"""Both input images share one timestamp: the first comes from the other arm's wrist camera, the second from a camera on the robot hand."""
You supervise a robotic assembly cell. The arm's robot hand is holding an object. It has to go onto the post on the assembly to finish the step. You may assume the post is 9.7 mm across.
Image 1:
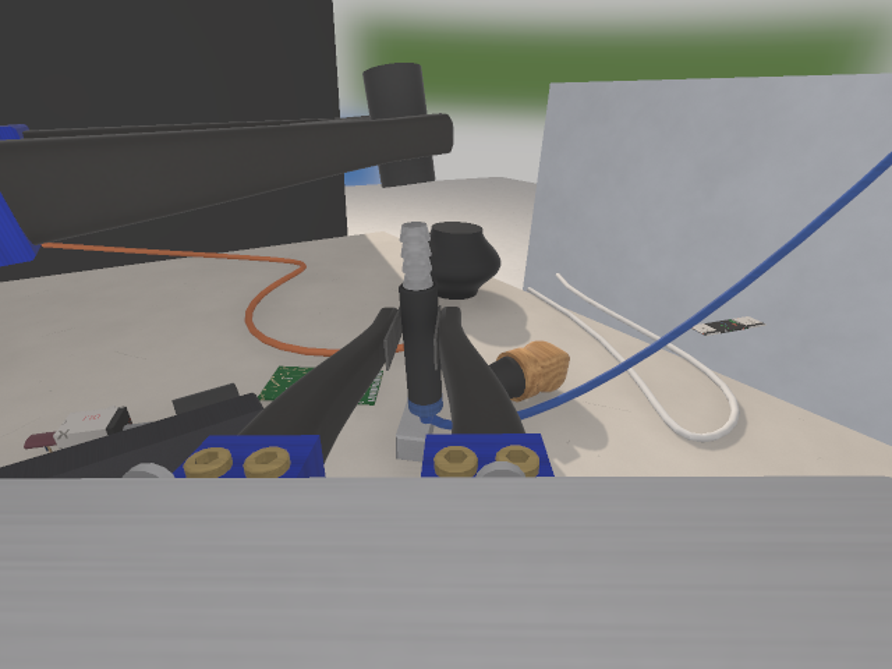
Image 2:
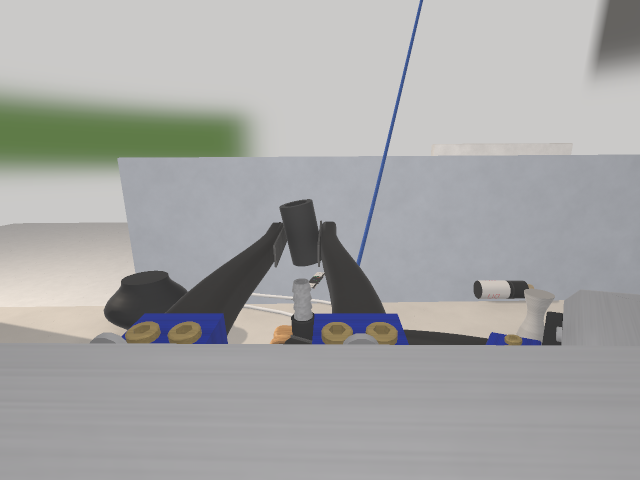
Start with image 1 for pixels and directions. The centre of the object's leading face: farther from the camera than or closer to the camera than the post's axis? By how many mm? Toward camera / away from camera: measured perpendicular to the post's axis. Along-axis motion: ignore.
Closer, 6 mm
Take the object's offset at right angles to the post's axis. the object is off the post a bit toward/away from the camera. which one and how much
toward, 6 mm
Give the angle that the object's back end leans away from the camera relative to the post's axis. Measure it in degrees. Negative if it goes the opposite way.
+7
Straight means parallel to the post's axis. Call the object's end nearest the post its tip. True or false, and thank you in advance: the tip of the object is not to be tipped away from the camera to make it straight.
False
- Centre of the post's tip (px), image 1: [414, 224]
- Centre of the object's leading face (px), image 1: [408, 184]
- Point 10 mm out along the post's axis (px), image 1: [411, 189]
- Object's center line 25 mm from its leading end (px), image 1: [393, 81]
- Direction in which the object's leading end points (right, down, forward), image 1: [0.13, 0.92, 0.36]
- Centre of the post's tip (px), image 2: [301, 281]
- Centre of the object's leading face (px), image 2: [308, 260]
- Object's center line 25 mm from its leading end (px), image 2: [296, 208]
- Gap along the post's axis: 12 mm
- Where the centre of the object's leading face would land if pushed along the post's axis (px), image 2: [309, 284]
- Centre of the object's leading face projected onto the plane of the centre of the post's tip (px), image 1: [411, 229]
